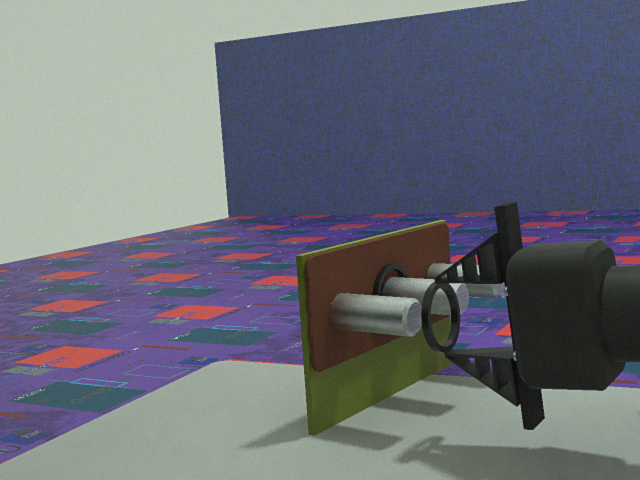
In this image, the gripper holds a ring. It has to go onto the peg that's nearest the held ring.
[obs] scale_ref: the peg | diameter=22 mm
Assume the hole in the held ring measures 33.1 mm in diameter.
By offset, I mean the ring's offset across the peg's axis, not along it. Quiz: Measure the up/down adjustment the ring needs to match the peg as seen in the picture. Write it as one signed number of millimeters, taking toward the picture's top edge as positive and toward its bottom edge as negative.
-1.5 mm

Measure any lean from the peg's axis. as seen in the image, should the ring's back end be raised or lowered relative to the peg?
it should be lowered.

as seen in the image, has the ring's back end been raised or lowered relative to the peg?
it's been raised.

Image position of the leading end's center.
(437, 316)

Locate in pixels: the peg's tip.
(415, 317)

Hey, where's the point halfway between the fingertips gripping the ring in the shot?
(442, 316)

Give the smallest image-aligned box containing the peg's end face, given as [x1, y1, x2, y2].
[407, 301, 423, 333]

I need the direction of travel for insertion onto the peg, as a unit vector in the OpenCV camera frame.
[-0.80, -0.02, 0.60]

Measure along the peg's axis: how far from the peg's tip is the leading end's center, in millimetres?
14.1 mm

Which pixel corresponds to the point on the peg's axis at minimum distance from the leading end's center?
(437, 319)

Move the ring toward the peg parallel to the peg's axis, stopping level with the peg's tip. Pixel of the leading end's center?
(416, 315)
